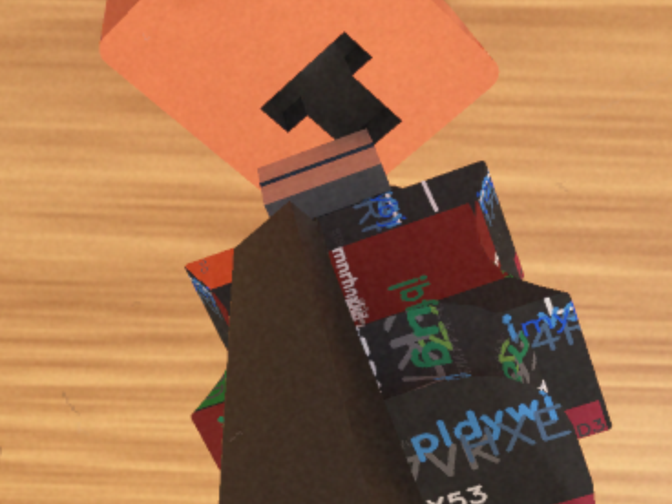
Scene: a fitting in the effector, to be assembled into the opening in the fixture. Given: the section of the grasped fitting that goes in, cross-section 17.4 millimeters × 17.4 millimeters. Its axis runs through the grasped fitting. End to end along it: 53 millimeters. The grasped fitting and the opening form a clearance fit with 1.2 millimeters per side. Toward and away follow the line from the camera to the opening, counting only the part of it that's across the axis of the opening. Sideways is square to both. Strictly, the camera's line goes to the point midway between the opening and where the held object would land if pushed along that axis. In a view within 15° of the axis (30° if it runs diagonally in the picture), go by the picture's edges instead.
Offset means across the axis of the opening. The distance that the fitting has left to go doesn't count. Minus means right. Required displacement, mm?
-6.3 mm

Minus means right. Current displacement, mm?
6.3 mm

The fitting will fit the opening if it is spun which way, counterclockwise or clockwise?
counterclockwise

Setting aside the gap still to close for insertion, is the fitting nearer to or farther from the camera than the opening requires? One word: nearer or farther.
farther

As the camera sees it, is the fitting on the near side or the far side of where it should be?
the far side
